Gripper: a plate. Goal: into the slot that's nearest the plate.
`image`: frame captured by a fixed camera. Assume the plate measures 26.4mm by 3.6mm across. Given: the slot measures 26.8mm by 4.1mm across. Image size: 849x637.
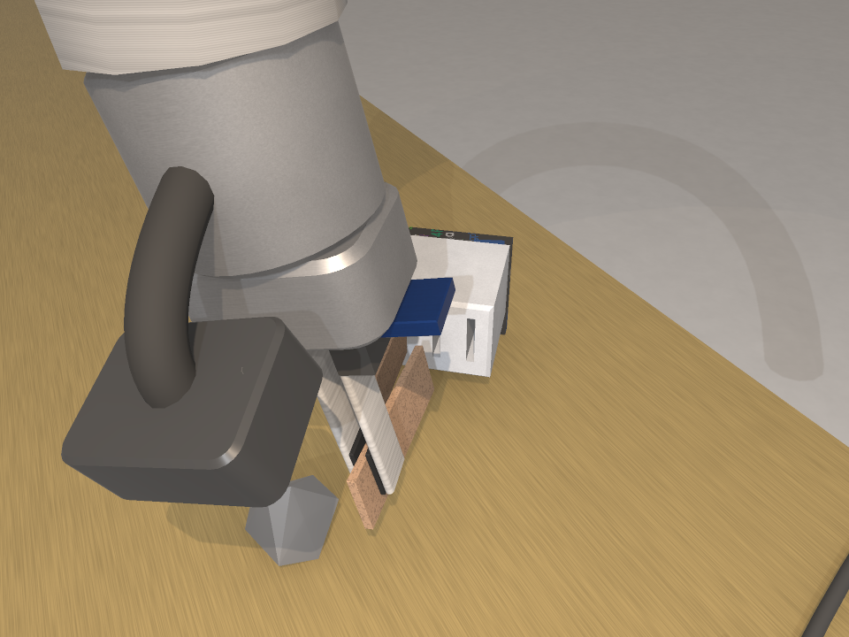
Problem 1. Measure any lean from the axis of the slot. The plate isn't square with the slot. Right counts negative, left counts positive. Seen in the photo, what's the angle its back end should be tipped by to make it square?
-4°
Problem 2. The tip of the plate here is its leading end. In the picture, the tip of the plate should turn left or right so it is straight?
left
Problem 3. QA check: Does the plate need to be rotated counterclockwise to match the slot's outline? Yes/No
No
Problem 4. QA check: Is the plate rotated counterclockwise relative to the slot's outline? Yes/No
Yes
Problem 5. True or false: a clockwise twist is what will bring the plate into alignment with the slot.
True
